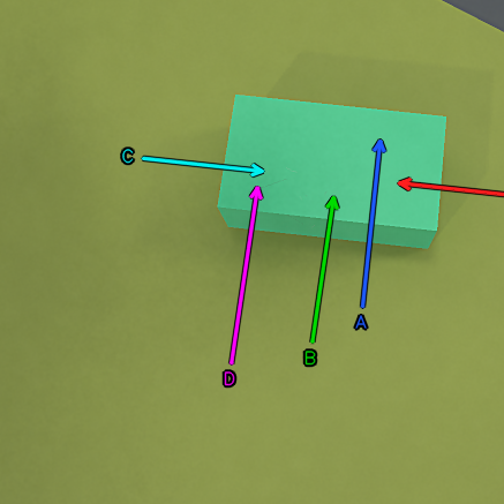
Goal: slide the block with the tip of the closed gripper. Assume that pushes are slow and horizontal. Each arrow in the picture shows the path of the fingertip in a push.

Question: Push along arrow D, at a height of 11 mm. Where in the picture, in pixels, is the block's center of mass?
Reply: (333, 173)

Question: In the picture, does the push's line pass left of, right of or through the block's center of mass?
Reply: Left of it

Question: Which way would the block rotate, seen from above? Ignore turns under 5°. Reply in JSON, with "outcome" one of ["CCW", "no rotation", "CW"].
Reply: {"outcome": "CW"}
